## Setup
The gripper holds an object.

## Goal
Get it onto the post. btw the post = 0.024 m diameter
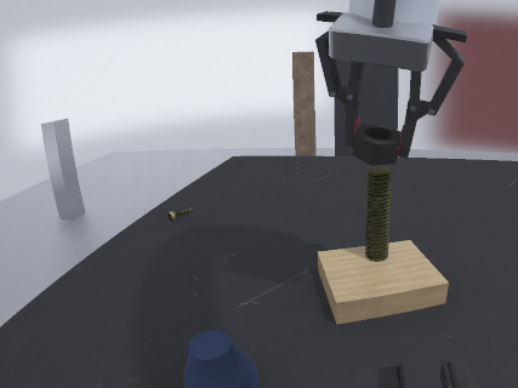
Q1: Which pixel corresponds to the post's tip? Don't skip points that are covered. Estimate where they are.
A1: x=379, y=169

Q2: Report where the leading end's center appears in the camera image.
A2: x=376, y=153

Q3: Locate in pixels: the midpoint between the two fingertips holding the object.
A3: x=377, y=148

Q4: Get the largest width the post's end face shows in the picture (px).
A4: 23 px

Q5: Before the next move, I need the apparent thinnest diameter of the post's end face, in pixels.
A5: 6 px

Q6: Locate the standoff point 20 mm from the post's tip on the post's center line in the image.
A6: x=379, y=148

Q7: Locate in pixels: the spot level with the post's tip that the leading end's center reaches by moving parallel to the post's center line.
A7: x=375, y=171

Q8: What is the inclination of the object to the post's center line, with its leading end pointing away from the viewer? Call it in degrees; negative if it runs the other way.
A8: 17

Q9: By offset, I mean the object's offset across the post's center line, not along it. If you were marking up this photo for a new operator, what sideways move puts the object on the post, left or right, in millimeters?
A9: Right, 3 mm

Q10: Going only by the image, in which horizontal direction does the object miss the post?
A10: Leftward

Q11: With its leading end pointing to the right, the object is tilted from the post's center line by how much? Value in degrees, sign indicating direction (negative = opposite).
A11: -6

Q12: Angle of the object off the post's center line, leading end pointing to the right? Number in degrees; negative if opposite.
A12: -6

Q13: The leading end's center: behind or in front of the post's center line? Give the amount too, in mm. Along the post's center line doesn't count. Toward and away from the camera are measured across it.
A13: Unclear from this view: probably between 24 mm in front and 6 mm in front. A closer look or another angle would help.
